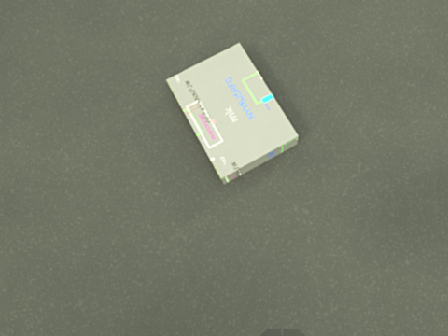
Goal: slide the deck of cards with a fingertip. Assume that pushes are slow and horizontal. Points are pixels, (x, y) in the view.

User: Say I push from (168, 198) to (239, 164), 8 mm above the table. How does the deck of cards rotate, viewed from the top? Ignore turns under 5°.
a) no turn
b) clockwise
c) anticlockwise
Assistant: c
